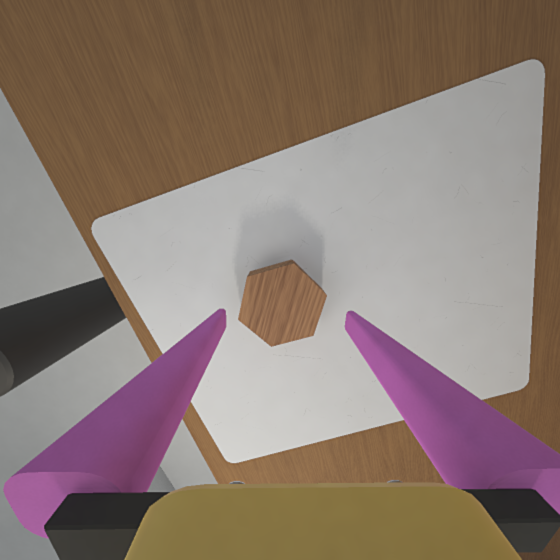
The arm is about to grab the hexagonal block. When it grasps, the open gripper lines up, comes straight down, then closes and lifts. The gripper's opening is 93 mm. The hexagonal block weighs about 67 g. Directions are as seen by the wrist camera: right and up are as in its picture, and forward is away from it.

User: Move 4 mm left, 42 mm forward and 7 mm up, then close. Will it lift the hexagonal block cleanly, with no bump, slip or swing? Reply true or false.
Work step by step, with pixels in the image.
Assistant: Open fingertips: (233, 302) and (327, 304)
Their height above the table: 13 mm
Way in: clear.
The fingers overlap it by 8 mm from their tips.
Width at the pads: 81 mm
Once gripped, the pads press on it about 10° from head-on.
Weight: about 67 g
Center of mass: (281, 303), 1 mm horizontally from the middle of where it's gripped
The pads can hold that.
Answer: true

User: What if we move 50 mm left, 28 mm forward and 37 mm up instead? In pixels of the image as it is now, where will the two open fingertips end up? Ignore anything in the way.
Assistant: (180, 271) and (281, 273)

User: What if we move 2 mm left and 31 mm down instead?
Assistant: (224, 357) and (343, 358)

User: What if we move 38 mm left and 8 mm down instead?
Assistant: (177, 328) and (296, 329)

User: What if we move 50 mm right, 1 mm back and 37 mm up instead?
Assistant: (291, 270) and (410, 272)

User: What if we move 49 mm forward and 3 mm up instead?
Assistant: (239, 305) and (329, 307)

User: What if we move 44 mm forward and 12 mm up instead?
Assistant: (238, 297) and (330, 299)

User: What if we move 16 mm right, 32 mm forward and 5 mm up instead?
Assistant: (252, 305) and (350, 307)

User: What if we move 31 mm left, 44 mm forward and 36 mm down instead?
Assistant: (207, 345) and (300, 346)
